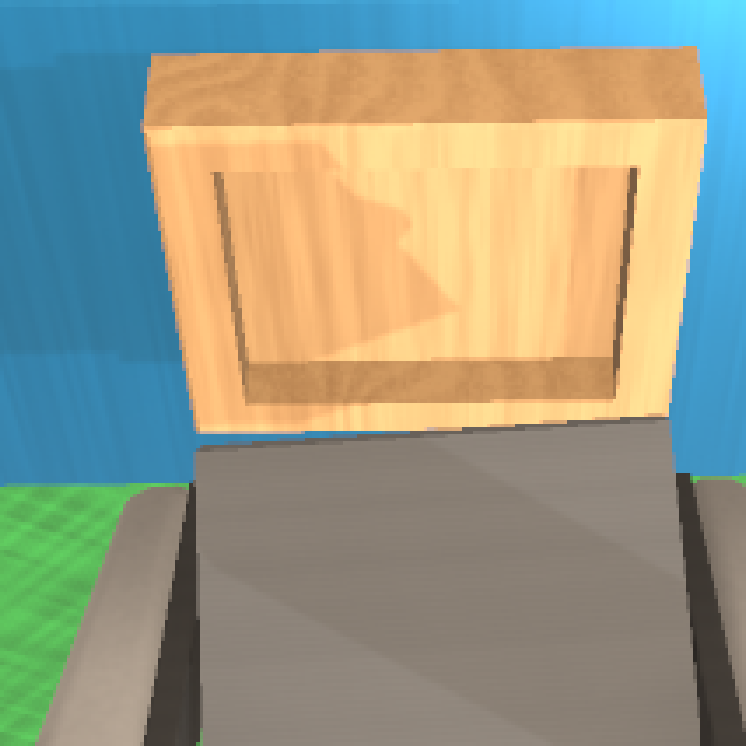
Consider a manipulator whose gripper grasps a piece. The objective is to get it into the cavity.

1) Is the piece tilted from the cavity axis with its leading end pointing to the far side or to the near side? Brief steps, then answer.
If it were straight, the piece would be seen about 59° from end-on
It's seen about 88° from end-on
Its tail end leans 88 - 59 = 29° to the far side, so its leading end points to the near side
So: Near side
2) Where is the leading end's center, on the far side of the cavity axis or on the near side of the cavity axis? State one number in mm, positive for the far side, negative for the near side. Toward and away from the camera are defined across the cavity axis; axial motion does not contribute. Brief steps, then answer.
Leading end at (430, 440), cavity at (428, 294)
Gap along the axis ≈ 15.1 mm
Pushed straight in, it lands at (428, 256)
Its miss has a component of 37.8 px to the near side
Scale that way ≈ 8.03 px/mm
Offset = 37.8 / 8.03 = 4.7 mm
So: -4.7
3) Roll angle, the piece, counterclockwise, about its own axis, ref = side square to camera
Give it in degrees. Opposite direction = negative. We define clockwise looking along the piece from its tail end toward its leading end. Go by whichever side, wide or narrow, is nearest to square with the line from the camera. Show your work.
Across its leading end, its midline runs from (217, 454) to (642, 426)
Square to the camera, that would run from (217, 454) to (643, 425)
So it's rolled about 1° clockwise
So: -1
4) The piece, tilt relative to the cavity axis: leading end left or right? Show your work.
Leading end at (430, 440)
10 mm back along its center line: (440, 597)
If it were straight, that would be at (432, 580)
The difference has a component of 8.3 px right
At about 15.45 px/mm, that's 8.3 / 15.45 = 0.5 mm
Its tail end leans asin(0.5 / 10) = 3° that way, so its leading end points left
So: Left
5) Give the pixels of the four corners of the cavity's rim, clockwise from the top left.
(212, 172), (639, 165), (615, 400), (245, 405)
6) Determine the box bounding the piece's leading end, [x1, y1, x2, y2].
[194, 414, 669, 461]
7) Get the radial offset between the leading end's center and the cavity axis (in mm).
4.7
